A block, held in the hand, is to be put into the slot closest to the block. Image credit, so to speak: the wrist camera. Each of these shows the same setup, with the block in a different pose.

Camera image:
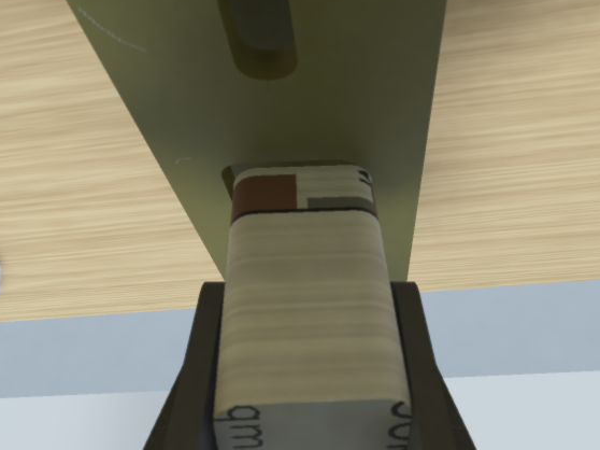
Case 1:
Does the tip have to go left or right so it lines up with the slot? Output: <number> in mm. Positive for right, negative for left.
-2.0
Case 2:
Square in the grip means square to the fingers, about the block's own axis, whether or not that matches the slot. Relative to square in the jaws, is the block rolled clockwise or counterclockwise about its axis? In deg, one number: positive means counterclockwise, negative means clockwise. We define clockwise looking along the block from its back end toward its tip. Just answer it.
0.4
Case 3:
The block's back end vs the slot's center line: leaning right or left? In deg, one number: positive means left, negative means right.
-2.0
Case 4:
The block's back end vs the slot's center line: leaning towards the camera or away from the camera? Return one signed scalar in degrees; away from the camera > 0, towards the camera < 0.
-18.8
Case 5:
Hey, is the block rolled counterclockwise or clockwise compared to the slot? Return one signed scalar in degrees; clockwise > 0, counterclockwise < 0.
4.5
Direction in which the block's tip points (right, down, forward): [-0.04, -0.55, 0.84]
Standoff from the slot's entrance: 5.6 mm

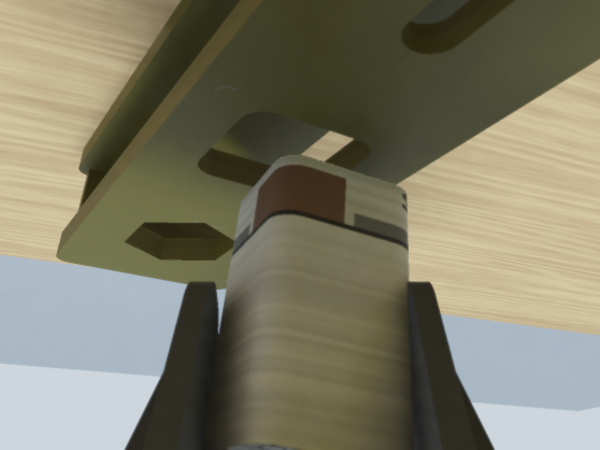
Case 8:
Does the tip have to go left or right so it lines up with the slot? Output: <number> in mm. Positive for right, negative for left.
-8.5
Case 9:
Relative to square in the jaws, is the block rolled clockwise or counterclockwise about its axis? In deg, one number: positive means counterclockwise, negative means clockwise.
-25.0
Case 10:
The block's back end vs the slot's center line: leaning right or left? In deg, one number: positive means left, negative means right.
4.6
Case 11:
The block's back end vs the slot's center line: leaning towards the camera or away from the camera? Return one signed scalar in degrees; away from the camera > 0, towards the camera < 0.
-3.2
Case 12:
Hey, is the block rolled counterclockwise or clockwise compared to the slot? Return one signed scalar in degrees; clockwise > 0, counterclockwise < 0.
-7.1
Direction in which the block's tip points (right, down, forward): [0.08, -0.75, 0.65]
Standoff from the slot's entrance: 7.1 mm

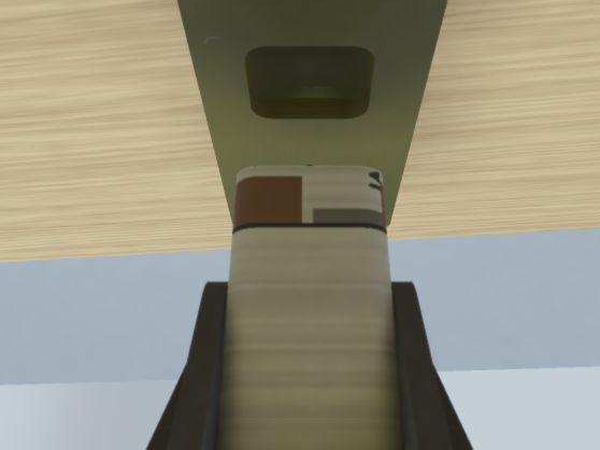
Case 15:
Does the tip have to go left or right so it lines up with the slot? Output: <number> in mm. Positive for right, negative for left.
0.0
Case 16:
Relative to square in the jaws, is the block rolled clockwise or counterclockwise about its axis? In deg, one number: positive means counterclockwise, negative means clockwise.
0.0
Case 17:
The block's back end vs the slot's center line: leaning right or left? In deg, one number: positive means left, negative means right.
0.0
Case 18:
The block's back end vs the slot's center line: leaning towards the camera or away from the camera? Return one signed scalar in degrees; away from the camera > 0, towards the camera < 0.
0.0
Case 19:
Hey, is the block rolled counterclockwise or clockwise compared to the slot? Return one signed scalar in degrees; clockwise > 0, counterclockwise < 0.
0.0
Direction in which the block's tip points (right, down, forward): [0.00, -0.79, 0.61]
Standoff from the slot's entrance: 30.0 mm

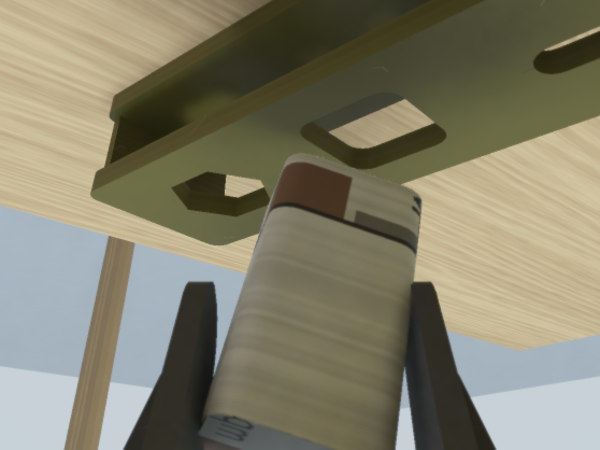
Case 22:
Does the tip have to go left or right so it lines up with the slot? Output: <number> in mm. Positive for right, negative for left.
8.8
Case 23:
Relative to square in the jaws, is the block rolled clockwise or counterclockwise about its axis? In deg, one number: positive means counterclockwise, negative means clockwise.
-14.5
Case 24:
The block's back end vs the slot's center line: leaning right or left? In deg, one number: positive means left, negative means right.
12.0
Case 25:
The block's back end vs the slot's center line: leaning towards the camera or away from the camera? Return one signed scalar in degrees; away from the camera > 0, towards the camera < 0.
-9.1
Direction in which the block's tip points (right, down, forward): [0.22, -0.68, 0.70]
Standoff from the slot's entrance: 25.5 mm

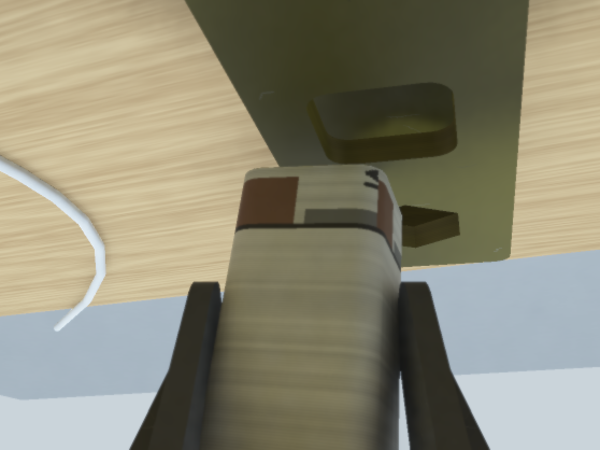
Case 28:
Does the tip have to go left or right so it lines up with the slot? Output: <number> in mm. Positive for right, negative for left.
13.2
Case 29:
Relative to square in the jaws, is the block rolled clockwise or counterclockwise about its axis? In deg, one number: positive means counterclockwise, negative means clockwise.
15.7
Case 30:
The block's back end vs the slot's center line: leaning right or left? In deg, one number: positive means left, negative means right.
4.9
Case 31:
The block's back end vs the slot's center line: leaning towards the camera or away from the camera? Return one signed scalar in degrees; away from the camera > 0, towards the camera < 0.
0.7
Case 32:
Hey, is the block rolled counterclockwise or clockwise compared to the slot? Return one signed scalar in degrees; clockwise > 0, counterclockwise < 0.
-2.5
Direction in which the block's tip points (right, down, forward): [0.10, -0.80, 0.59]
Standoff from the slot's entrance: 13.2 mm
